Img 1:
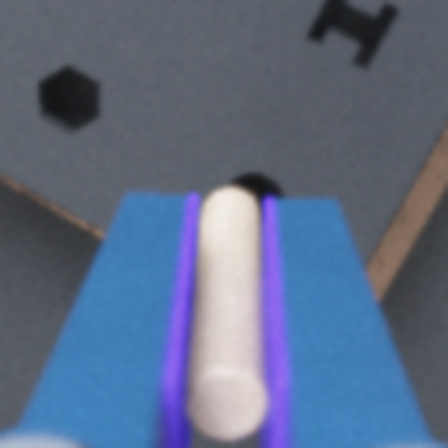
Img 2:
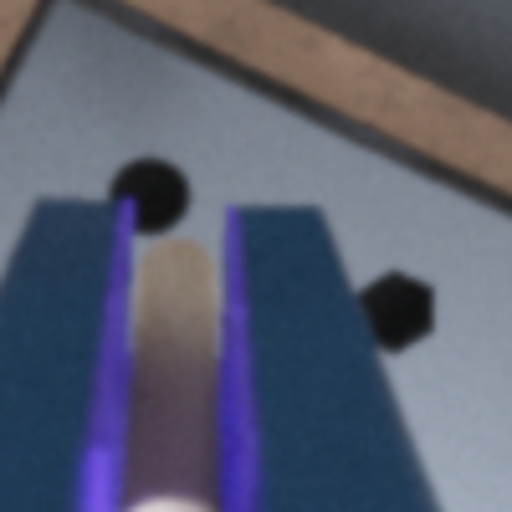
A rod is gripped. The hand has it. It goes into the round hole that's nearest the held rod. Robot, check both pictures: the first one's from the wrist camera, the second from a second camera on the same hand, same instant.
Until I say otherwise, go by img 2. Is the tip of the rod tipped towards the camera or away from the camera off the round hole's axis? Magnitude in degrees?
Away, 1°
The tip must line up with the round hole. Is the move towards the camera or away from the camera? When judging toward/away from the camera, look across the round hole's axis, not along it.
Towards
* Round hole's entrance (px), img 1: (253, 202)
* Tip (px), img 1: (231, 215)
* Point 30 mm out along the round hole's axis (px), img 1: (224, 290)
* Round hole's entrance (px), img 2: (149, 196)
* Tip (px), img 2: (177, 271)
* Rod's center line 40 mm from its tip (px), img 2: (171, 481)
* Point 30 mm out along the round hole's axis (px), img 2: (182, 314)
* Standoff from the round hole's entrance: 13.3 mm
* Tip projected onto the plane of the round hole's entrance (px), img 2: (163, 222)
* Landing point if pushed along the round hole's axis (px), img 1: (243, 182)
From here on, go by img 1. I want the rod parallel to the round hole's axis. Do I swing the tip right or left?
Right
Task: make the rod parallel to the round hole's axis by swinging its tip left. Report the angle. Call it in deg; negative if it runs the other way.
-5
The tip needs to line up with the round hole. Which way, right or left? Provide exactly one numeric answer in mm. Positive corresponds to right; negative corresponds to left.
1.7
